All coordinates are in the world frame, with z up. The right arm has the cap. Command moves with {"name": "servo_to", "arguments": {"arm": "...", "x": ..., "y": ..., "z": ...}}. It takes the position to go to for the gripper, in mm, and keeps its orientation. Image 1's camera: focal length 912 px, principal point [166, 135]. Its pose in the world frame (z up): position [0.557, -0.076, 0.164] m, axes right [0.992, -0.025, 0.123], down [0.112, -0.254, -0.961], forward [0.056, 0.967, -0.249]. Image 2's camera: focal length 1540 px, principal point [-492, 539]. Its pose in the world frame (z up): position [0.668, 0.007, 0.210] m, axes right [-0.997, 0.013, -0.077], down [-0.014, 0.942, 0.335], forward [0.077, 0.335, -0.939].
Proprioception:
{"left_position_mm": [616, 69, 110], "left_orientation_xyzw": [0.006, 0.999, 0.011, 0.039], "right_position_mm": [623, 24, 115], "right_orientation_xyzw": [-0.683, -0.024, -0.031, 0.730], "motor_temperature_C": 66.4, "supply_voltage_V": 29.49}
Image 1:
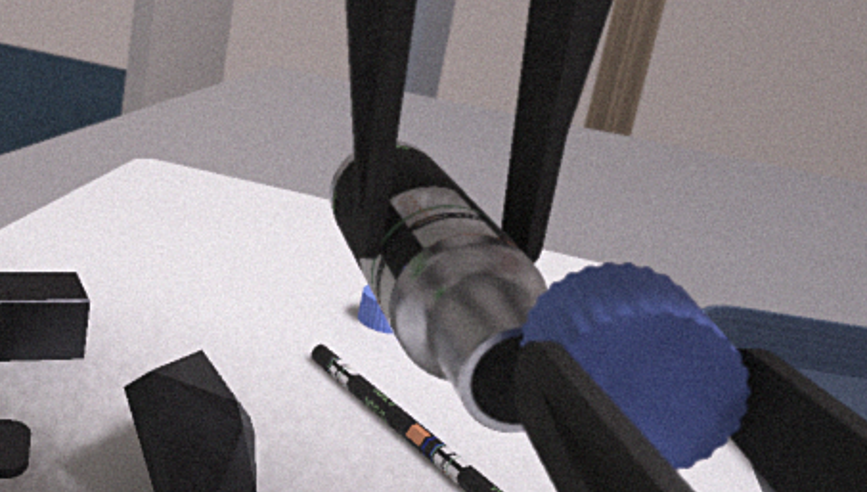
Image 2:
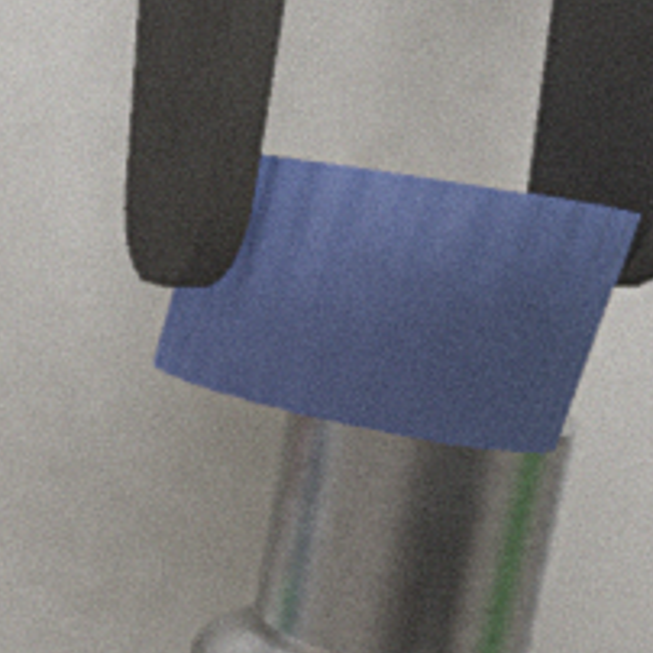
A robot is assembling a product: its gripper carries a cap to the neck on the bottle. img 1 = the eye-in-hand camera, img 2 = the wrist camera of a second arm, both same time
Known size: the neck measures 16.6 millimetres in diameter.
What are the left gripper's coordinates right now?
[616, 69, 110]

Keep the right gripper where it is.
{"name": "servo_to", "arguments": {"arm": "right", "x": 623, "y": 24, "z": 115}}

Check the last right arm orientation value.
[-0.683, -0.024, -0.031, 0.730]
